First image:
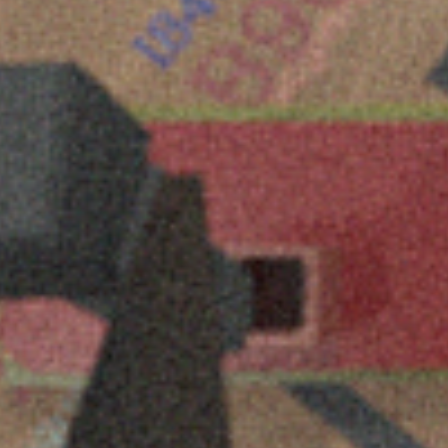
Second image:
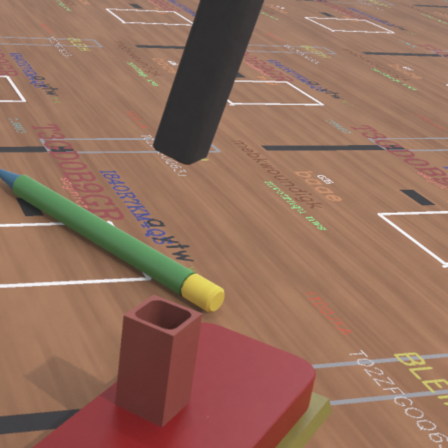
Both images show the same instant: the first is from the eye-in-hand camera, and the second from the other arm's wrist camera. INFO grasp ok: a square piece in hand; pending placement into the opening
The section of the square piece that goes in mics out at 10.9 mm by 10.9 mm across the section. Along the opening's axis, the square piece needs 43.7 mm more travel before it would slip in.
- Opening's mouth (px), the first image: (268, 295)
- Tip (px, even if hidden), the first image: (207, 311)
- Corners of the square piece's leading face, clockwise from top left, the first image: (172, 273), (248, 270), (244, 350), (165, 353)
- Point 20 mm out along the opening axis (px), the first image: (243, 299)
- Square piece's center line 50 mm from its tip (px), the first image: (72, 222)
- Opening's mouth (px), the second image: (163, 314)
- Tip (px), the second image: (179, 153)
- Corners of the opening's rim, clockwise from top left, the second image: (130, 315), (155, 298), (195, 313), (171, 331)
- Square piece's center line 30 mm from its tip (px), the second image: (221, 30)
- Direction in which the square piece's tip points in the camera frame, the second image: [-0.23, 0.84, 0.48]
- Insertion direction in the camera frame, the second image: [-0.04, 0.91, 0.42]
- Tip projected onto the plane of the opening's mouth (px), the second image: (160, 313)
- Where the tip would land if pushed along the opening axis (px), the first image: (269, 300)
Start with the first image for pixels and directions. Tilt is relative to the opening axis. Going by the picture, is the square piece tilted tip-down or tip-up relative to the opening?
tip-down
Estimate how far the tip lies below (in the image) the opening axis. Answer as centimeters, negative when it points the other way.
0.08
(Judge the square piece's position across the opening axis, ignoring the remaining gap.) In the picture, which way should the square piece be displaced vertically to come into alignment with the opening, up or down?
Up
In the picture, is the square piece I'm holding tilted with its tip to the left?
No
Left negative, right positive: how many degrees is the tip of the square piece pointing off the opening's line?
3.1°
